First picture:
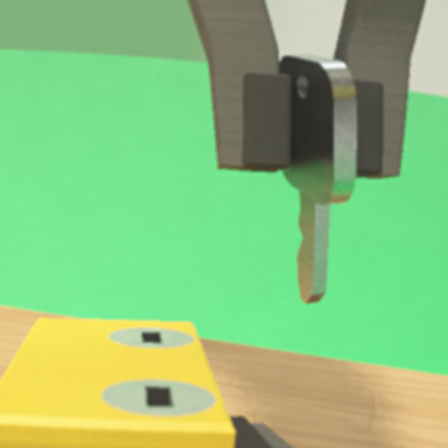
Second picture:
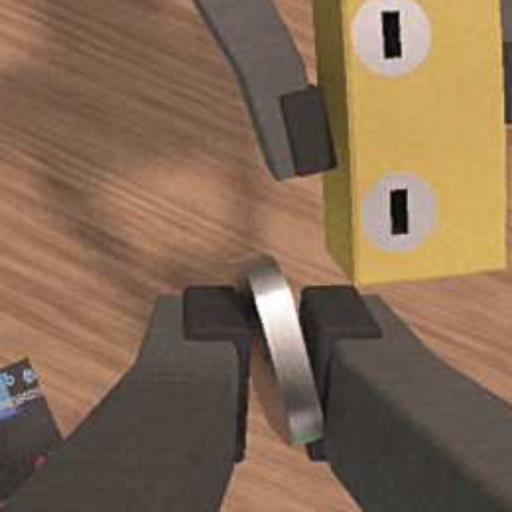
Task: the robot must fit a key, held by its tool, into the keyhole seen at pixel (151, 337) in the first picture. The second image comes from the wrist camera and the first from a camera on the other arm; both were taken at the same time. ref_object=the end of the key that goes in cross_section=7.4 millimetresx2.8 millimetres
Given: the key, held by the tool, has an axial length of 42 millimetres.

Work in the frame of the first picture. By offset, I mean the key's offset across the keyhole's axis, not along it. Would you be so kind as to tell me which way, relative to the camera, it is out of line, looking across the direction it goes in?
Away from the camera

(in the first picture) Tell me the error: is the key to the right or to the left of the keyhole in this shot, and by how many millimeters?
To the right, 26.1 millimeters

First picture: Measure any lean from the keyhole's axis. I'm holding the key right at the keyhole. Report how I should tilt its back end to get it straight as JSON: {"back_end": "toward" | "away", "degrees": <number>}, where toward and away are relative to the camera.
{"back_end": "away", "degrees": 15}

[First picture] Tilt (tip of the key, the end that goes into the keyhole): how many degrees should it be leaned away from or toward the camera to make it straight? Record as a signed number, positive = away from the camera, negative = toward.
-15°

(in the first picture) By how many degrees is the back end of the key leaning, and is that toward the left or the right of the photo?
2°, toward the left.

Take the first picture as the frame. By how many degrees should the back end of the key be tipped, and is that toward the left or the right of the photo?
2°, toward the right.

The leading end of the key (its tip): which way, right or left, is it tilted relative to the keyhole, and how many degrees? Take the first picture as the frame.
Right, 2°

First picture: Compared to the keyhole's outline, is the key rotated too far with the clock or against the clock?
against

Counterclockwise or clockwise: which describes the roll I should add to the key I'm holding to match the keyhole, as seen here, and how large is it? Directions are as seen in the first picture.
Clockwise, 10°.

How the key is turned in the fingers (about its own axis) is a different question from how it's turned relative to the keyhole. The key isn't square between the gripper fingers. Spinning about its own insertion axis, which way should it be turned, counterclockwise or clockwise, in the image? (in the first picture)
clockwise

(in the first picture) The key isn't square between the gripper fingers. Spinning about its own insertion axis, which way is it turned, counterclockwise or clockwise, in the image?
counterclockwise
